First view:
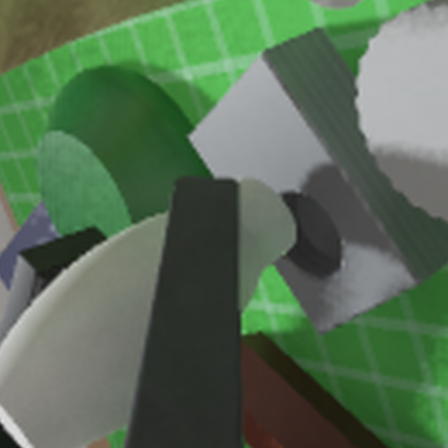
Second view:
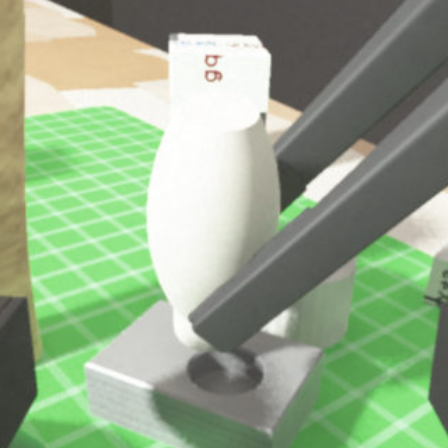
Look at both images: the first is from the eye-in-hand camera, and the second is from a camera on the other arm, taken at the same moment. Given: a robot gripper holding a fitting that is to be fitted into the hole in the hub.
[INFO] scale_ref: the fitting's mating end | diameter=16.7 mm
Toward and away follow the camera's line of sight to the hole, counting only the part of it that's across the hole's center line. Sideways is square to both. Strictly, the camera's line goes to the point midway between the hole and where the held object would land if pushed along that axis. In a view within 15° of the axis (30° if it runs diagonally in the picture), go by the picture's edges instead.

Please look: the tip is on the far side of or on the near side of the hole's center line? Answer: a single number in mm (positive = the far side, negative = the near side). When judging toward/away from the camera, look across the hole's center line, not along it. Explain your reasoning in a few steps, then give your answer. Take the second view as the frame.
The second view: tip at (207, 328), hole at (226, 368)
The first view: tip at (266, 211), hole at (303, 236)
Let g be the gap along the axis, d the offset away from the second view's camera, and s the offset to the right in the second view
s ≈ -5.1 mm
In the second view it looks 10.0 mm out along the axis: 0.79 g + 0.62 d + 0.01 s = 10.0
In the first view it looks 3.4 mm out along the axis: 0.79 g - 0.54 d - 0.29 s = 3.4
Solving: g = 7.2 mm, d = 7.0 mm
Final answer: 7.0
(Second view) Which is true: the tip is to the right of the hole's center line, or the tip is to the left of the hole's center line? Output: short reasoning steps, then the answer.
Tip at (207, 328), hole at (226, 368)
Gap along the axis ≈ 7.2 mm
Pushed straight in, it lands at (207, 351)
Its miss has a component of 20.1 px left
Scale that way ≈ 3.91 px/mm
Offset = 20.1 / 3.91 = 5.1 mm
Final answer: left
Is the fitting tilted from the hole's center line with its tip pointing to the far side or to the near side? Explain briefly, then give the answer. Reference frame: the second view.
If it were straight, the fitting would be seen about 55° from end-on
It's seen about 43° from end-on
Its back end leans 55 - 43 = 12° to the near side, so its tip points to the far side
Final answer: far side
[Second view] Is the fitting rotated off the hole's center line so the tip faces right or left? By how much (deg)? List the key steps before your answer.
Tip at (207, 328)
50 mm back along its center line: (216, 157)
If it were straight, that would be at (211, 135)
The difference has a component of 7.0 px right
At about 4.85 px/mm, that's 7.0 / 4.85 = 1.4 mm
Its back end leans asin(1.4 / 50) = 2° that way, so its tip points left
Final answer: left, 2°
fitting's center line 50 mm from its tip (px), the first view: (58, 382)
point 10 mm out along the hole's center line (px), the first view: (269, 258)
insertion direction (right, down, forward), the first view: [0.70, -0.40, 0.59]
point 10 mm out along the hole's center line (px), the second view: (227, 336)
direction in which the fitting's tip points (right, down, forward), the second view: [-0.07, 0.72, 0.69]
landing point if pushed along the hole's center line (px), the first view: (292, 196)
